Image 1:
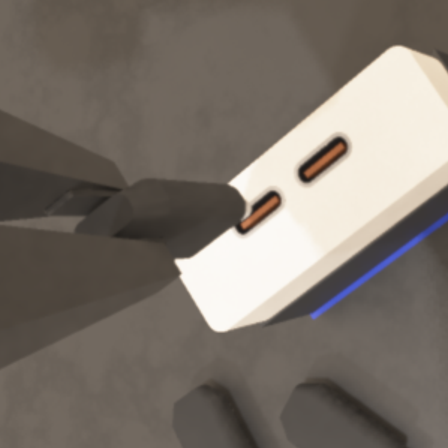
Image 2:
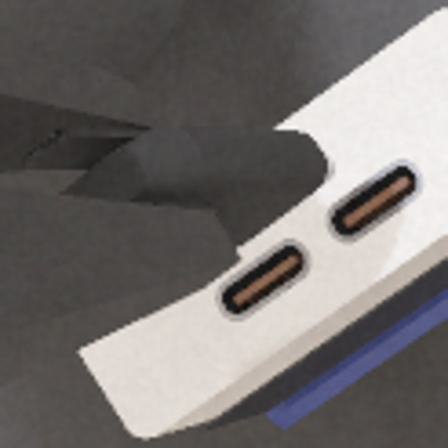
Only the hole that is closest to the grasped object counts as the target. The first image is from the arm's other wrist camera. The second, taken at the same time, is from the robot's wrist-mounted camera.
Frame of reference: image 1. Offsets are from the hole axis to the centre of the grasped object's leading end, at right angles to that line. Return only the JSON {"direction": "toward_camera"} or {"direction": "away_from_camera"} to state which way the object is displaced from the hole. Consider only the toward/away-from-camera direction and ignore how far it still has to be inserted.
{"direction": "toward_camera"}
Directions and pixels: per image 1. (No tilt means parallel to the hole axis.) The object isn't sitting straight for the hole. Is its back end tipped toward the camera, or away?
Toward
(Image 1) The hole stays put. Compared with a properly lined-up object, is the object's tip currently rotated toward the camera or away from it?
The tip is rotated 6° away from the camera.
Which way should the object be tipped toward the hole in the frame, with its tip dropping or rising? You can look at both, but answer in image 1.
rising
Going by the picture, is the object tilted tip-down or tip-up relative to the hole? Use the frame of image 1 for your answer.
tip-down
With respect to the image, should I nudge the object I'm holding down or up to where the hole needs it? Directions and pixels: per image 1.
up
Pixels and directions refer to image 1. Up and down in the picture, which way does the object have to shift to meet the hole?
Up
